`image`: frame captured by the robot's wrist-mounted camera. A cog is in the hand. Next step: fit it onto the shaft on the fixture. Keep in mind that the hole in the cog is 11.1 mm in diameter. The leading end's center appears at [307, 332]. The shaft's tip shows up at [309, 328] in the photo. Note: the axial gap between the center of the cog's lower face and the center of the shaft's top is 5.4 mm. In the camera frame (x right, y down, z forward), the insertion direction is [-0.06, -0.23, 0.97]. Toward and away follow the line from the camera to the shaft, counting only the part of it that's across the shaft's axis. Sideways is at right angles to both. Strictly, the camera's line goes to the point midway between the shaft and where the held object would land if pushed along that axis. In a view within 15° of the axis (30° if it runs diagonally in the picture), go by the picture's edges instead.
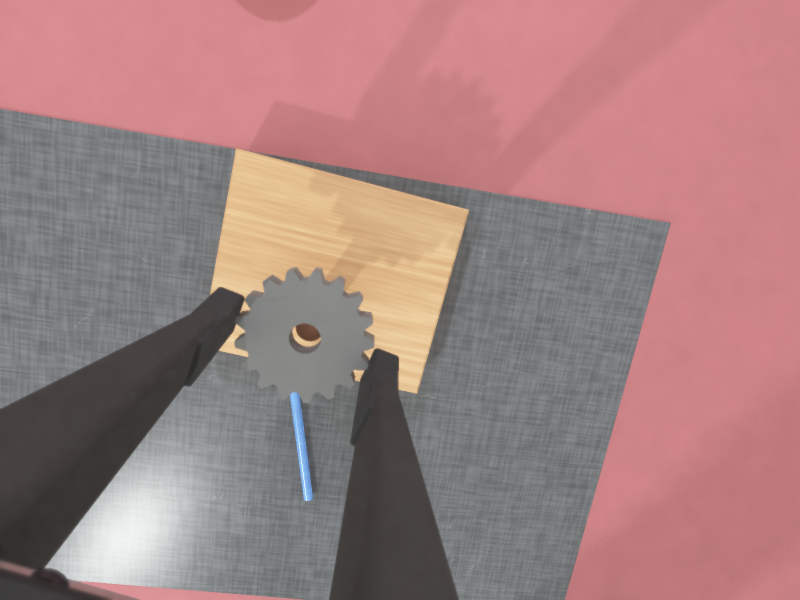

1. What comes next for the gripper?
It's lined up and straight, so guide it straight on.
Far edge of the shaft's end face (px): [304, 340]
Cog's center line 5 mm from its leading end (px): [305, 336]
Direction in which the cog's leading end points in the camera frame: [-0.06, -0.23, 0.97]
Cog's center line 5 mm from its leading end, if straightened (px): [306, 336]
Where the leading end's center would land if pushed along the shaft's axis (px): [309, 327]
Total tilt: 0°
